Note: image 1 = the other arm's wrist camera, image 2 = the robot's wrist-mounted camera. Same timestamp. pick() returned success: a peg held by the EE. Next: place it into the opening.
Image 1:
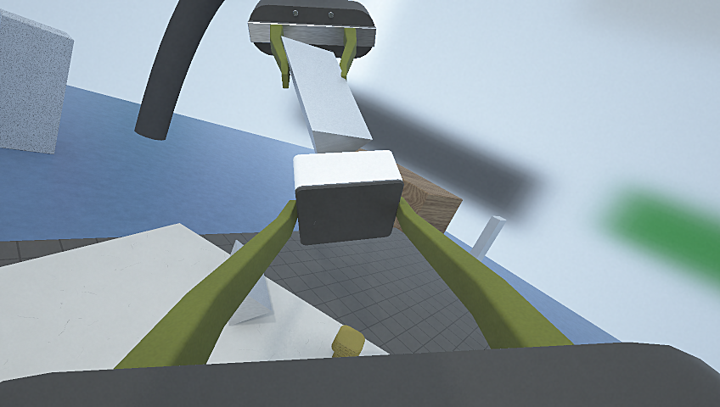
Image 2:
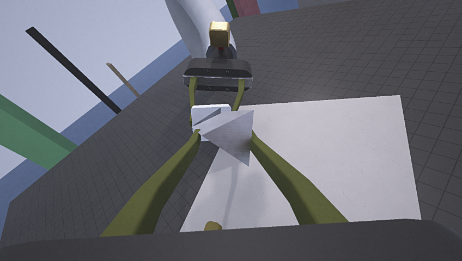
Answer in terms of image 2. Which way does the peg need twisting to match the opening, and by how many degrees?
Counterclockwise, 9°
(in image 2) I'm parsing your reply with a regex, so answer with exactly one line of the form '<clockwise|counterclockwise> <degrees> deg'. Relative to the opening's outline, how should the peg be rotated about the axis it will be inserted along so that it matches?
counterclockwise 9 deg
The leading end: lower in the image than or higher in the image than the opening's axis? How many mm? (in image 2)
higher, 1.2 mm
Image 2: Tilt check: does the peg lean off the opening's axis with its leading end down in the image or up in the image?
down
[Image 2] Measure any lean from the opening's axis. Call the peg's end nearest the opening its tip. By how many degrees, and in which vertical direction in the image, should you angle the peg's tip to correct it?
10° up
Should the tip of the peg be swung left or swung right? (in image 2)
It should be swung right.
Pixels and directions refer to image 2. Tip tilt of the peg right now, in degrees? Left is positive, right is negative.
+8°
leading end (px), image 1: (336, 149)
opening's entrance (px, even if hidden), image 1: (342, 183)
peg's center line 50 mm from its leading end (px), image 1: (317, 96)
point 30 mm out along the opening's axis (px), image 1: (335, 150)
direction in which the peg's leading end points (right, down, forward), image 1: [0.31, 0.82, -0.48]
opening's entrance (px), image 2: (212, 124)
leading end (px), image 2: (212, 128)
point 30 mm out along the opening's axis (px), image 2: (213, 129)
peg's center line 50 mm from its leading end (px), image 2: (221, 132)
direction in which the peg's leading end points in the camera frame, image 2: [-0.26, -0.08, 0.96]
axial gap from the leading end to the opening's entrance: 29.3 mm
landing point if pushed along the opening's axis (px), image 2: (211, 123)
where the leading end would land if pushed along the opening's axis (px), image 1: (343, 181)
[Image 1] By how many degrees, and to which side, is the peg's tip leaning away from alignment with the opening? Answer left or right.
6 degrees, right
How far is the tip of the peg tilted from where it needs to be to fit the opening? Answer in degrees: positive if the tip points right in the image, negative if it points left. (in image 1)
+6°
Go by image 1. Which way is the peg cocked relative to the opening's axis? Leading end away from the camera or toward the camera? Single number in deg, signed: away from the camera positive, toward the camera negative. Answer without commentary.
11
